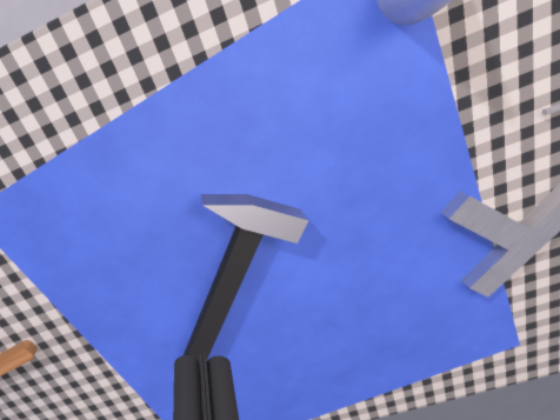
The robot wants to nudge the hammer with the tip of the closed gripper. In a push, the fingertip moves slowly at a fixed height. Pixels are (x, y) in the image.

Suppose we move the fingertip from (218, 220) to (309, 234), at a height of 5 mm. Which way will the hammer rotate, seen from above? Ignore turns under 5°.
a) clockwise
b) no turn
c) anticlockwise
c
